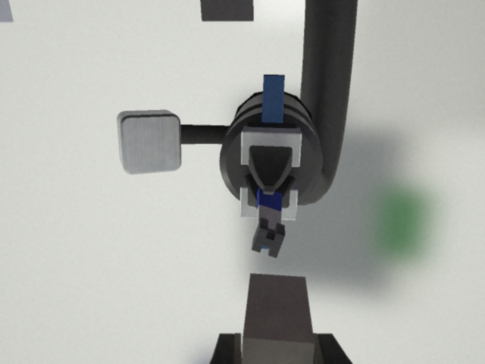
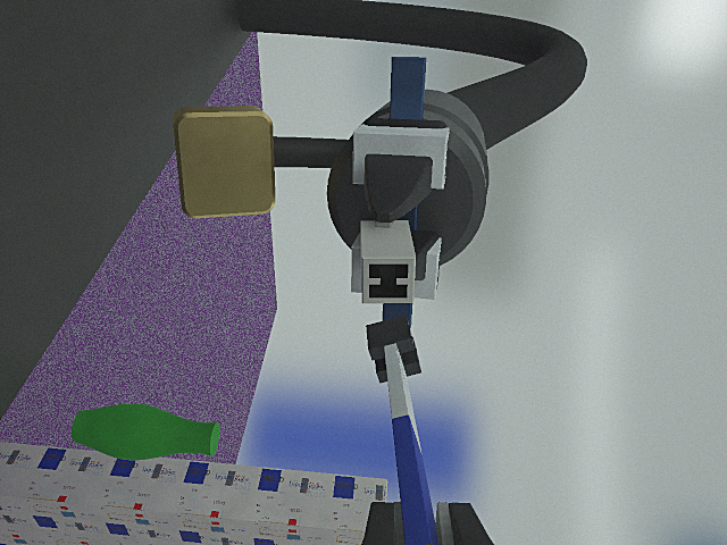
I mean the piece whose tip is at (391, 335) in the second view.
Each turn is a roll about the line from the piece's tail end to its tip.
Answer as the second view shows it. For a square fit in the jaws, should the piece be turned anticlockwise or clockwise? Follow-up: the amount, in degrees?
16° clockwise
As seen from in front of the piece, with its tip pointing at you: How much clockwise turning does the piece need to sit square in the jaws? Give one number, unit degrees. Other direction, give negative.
-16
